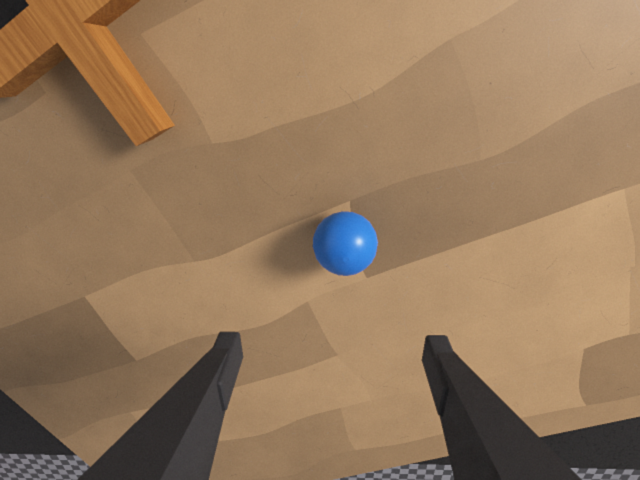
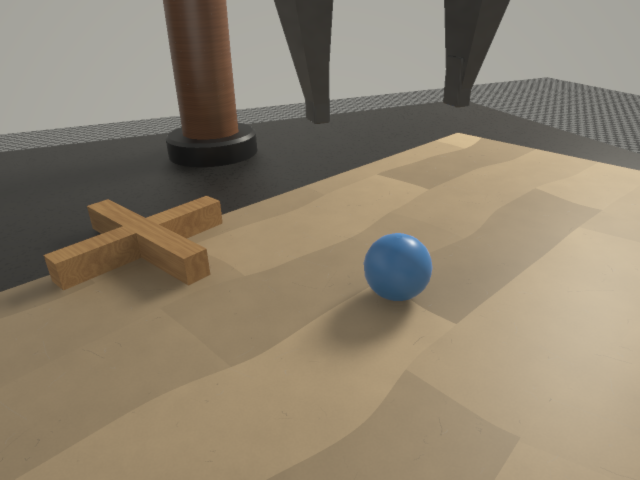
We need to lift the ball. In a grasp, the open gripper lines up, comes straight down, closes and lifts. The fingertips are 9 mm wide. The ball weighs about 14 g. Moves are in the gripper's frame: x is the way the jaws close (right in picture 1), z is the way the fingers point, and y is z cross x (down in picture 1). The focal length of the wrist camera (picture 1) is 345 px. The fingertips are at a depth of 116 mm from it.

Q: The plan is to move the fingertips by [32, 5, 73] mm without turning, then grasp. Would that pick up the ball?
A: No

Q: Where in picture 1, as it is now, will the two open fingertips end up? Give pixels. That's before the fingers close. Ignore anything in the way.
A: [334, 254] and [450, 255]

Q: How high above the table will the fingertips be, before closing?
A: 25 mm
